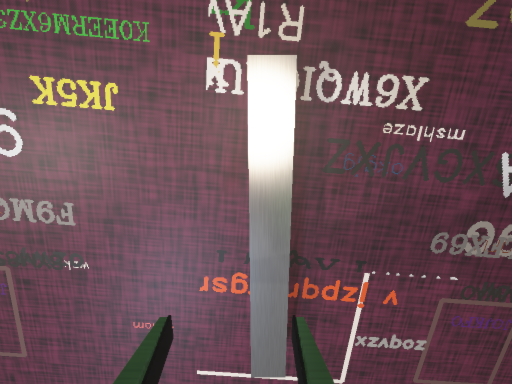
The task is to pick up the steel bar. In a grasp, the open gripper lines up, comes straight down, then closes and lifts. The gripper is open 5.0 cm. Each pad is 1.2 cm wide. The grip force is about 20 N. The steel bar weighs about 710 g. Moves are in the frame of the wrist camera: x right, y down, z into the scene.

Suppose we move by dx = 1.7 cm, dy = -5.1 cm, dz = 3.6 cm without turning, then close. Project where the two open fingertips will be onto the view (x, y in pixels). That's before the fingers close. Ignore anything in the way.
(222, 201) and (315, 201)

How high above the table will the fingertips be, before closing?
1.0 cm

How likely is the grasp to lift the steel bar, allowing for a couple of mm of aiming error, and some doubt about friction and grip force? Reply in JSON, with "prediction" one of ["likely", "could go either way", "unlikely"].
{"prediction": "likely"}

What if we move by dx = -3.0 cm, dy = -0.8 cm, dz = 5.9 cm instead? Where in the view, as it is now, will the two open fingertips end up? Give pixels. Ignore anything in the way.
(151, 271) and (232, 271)

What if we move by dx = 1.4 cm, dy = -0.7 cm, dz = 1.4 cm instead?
(210, 298) and (317, 298)
